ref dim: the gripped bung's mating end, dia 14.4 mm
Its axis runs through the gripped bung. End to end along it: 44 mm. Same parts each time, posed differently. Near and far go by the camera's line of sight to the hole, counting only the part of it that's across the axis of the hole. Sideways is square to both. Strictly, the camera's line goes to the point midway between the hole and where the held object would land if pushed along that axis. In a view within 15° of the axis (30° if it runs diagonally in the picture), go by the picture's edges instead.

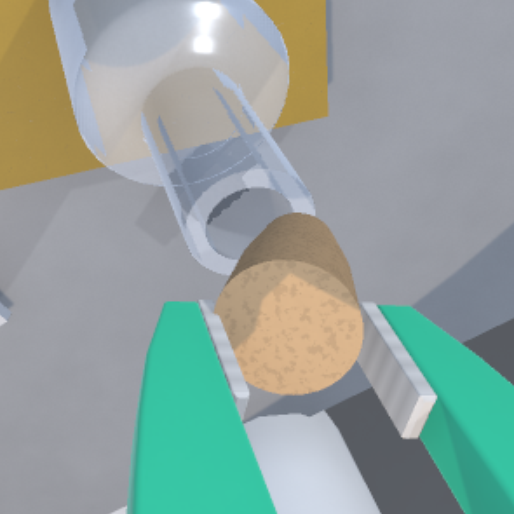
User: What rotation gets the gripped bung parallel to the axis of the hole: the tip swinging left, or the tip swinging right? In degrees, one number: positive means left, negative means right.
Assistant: 8
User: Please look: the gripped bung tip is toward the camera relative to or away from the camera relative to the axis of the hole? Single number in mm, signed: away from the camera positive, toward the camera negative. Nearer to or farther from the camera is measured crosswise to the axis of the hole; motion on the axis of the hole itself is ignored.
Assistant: -1.2
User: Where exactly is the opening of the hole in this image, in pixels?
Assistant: [249, 224]
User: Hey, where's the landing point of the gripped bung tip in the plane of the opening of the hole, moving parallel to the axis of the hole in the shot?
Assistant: [273, 207]

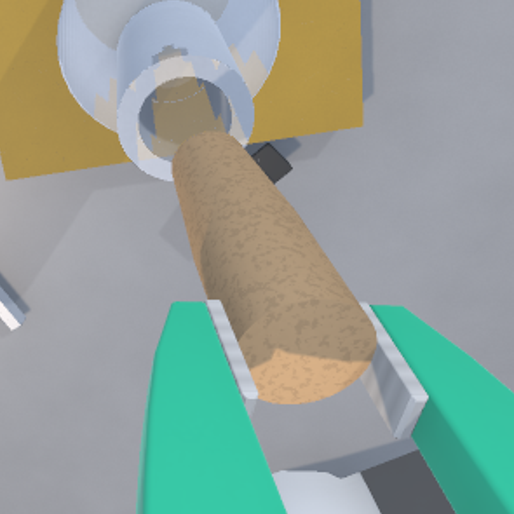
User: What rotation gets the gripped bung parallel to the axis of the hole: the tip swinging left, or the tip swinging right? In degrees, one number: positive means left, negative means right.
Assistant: -6
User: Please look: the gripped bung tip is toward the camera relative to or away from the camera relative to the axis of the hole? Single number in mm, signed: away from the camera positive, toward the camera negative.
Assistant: 3.8
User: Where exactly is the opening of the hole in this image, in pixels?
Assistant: [184, 121]
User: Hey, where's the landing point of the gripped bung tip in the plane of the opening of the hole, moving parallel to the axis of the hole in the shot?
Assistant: [200, 139]

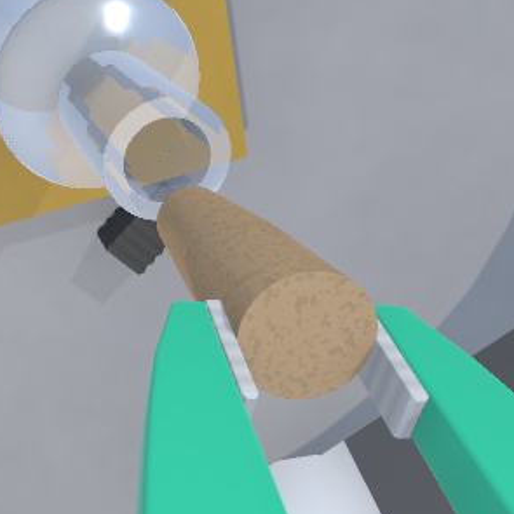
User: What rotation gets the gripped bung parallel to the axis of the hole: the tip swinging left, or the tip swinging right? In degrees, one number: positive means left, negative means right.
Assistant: 3
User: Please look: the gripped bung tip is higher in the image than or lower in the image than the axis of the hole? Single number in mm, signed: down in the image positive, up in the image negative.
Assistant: 6.5
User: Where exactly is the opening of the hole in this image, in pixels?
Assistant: [167, 160]
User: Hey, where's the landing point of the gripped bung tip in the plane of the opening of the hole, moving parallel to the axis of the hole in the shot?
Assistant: [170, 196]

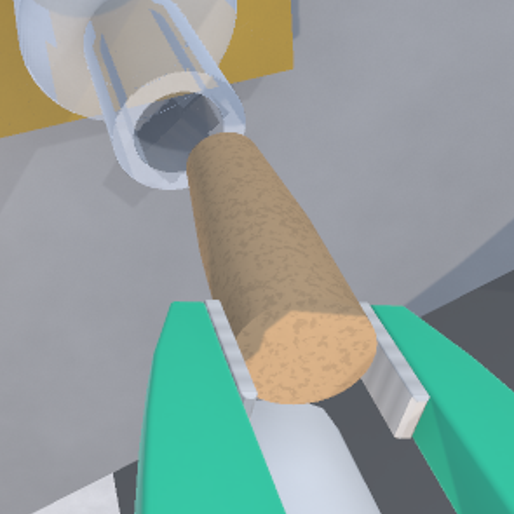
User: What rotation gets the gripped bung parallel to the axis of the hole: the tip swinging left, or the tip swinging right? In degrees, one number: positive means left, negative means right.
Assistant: 3
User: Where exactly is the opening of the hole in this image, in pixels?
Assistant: [178, 133]
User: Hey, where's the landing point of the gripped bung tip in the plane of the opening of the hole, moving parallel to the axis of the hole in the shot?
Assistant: [204, 129]
